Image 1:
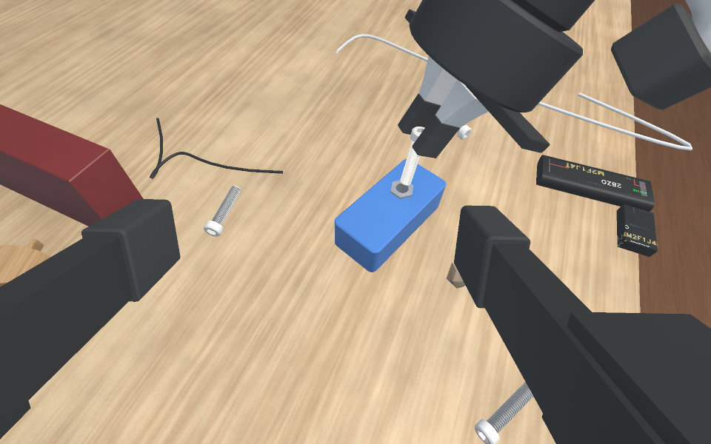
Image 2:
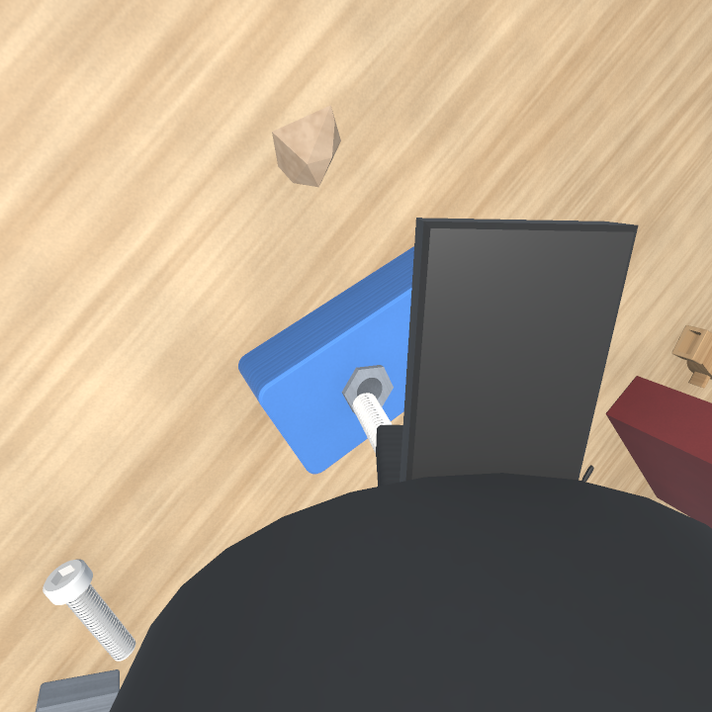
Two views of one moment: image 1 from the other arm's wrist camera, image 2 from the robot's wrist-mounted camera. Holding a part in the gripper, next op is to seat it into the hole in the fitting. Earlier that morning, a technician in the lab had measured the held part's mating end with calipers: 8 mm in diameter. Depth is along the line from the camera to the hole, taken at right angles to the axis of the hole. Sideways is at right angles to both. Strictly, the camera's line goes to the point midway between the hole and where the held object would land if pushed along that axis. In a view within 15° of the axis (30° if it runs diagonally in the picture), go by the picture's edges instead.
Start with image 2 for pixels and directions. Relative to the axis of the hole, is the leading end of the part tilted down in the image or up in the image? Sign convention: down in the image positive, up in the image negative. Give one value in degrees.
-11

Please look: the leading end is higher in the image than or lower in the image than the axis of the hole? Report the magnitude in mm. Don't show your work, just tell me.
lower, 4.0 mm
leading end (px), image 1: (405, 182)
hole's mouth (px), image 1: (402, 188)
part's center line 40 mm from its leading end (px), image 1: (421, 133)
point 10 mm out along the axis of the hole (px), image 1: (404, 178)
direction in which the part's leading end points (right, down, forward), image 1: [-0.16, 0.70, 0.70]
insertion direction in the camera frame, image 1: [-0.04, 0.58, 0.82]
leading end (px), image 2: (364, 403)
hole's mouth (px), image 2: (369, 390)
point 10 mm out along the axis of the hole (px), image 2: (385, 404)
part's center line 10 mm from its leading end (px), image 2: (374, 421)
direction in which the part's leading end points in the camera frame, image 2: [-0.28, -0.45, 0.85]
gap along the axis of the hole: 2.7 mm
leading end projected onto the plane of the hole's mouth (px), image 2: (360, 399)
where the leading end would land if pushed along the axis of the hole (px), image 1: (404, 184)

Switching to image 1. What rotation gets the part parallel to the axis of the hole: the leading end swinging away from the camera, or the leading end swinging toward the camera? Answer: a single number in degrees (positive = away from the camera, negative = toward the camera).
11

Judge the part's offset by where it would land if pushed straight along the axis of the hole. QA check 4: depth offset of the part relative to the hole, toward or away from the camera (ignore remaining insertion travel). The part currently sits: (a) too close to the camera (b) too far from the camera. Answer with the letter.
b

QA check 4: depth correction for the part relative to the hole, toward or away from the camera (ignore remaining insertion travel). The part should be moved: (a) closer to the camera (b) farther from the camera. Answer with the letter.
a
